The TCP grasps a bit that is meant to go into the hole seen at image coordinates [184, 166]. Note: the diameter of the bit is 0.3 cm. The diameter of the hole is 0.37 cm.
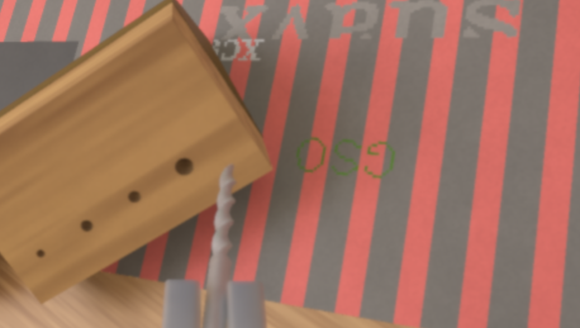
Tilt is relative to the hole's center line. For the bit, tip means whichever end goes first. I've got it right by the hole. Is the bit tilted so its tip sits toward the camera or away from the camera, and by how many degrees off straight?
Tip toward the camera, 2°
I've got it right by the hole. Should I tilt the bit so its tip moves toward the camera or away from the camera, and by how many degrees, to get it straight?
Tip away from the camera, 2°
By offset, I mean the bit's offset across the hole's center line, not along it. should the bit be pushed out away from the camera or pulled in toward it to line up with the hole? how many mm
pushed out away from the camera, 1 mm
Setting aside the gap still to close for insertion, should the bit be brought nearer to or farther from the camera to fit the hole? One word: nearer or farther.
farther
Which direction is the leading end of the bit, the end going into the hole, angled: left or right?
right
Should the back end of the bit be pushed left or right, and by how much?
Right, 6°
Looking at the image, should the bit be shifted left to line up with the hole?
Yes
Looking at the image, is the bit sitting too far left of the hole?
No
